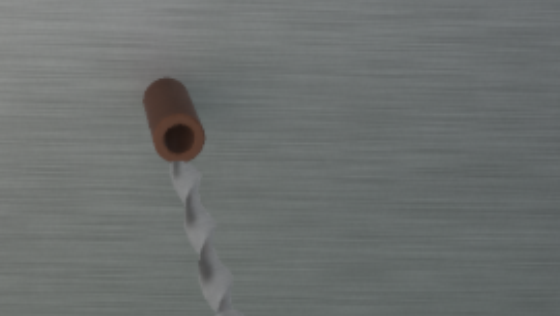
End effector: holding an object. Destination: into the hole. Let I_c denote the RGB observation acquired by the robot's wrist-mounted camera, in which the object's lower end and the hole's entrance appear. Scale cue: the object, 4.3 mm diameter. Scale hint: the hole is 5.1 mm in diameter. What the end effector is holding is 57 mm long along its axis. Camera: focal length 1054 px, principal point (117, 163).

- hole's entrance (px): (179, 139)
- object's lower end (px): (183, 167)
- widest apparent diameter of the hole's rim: 31 px
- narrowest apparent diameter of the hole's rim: 29 px
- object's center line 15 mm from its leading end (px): (202, 233)
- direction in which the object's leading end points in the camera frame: [-0.13, -0.60, 0.79]
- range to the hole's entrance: 17.3 cm
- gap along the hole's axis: 18 mm
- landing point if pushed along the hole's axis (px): (171, 129)
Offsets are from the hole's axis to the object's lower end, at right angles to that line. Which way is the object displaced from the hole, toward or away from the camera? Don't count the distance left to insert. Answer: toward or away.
toward
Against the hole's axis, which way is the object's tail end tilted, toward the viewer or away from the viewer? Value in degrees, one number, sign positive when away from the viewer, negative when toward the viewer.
18
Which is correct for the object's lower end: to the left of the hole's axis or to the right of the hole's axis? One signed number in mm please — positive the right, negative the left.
-1
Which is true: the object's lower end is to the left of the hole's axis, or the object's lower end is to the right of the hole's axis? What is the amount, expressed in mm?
1 mm left
